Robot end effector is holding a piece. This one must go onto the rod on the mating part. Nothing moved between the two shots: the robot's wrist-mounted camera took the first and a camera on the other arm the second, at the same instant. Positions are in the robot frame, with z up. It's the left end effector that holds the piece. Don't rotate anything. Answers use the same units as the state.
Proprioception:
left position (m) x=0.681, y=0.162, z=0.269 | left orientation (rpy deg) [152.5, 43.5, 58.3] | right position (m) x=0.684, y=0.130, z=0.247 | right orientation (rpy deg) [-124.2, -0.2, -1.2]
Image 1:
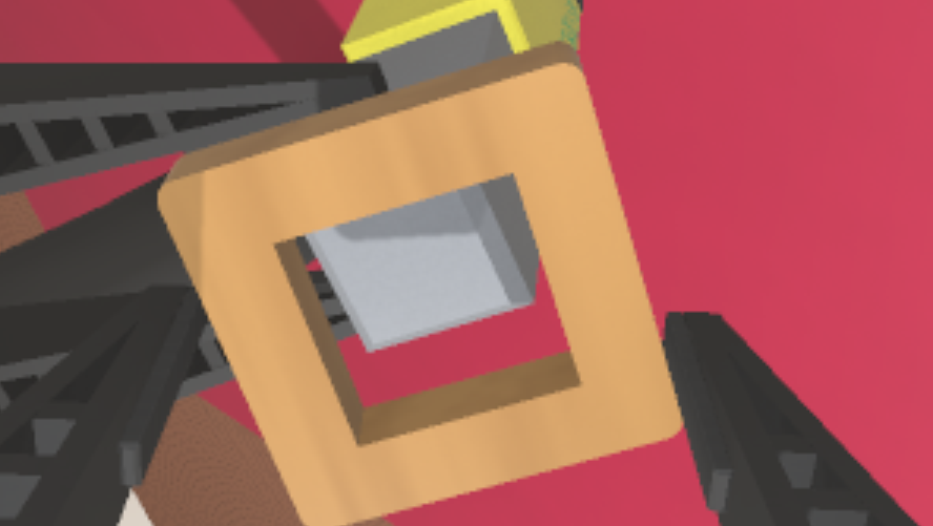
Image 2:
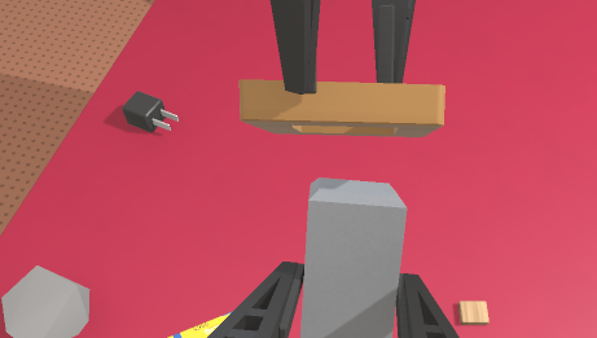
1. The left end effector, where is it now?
x=0.681, y=0.162, z=0.269
